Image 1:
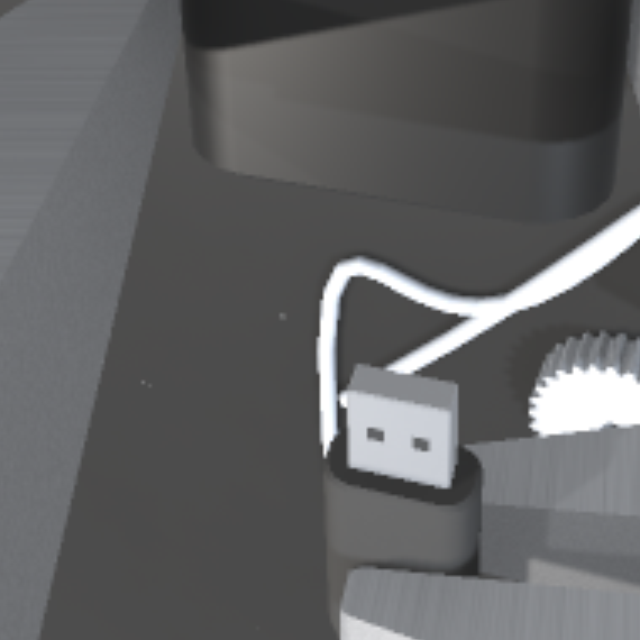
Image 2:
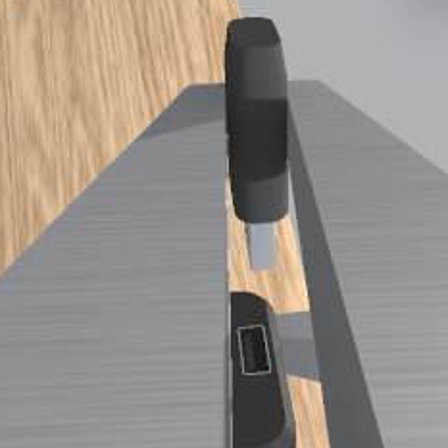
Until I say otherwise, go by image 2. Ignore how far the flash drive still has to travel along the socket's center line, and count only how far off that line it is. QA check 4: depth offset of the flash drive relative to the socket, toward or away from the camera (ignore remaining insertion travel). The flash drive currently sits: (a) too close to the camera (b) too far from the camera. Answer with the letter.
a
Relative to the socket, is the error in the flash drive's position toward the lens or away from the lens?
Toward the lens
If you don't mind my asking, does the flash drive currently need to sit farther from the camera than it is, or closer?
farther
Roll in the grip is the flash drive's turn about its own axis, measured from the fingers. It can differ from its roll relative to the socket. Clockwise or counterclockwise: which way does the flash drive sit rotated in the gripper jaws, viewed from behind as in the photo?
Counterclockwise
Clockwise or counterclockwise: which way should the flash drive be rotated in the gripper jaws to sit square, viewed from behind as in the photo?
Clockwise
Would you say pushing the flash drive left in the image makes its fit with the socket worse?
No
